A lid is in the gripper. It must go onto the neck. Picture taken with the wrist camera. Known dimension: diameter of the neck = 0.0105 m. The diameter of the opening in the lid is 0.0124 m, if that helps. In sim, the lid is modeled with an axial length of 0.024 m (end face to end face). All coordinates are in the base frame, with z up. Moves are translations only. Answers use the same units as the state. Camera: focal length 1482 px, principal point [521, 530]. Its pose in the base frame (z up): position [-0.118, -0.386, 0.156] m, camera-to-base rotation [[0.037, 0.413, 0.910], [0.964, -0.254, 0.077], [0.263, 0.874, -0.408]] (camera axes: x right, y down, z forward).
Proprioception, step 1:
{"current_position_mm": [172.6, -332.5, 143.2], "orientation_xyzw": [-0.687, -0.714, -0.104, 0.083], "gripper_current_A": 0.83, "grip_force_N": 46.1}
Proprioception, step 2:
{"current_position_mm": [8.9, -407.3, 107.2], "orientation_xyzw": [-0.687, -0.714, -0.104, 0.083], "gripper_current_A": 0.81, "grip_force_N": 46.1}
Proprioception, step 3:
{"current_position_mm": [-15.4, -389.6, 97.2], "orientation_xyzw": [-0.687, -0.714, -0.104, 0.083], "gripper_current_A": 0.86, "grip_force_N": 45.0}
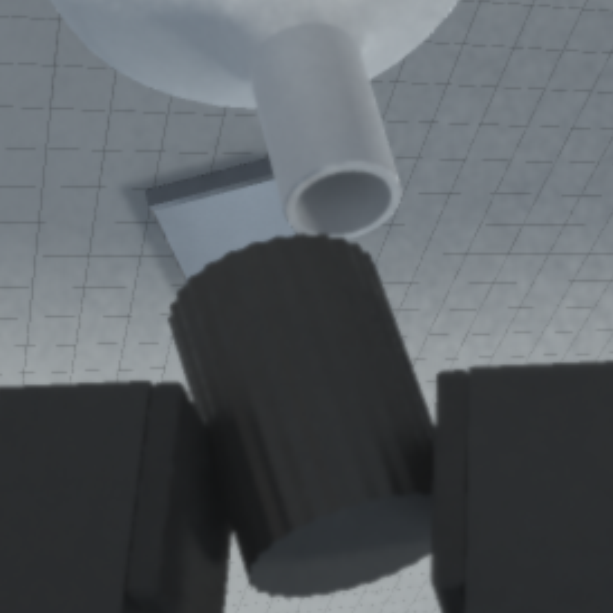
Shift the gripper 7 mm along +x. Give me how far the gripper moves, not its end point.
[7.0, 0.0, 0.0]
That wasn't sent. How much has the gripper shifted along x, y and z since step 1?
[-188.0, -57.1, -46.0]
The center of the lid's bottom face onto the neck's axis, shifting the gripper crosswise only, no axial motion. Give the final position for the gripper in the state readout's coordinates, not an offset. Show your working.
Now at [-15.4, -389.6, 97.2]
Move by [1.5, 7.7, 0.0]
x: -15.4 + 1.5 = -13.9
y: -389.6 + 7.7 = -381.9
z: 97.2 + 0.0 = 97.2
So: [-13.9, -381.9, 97.2]
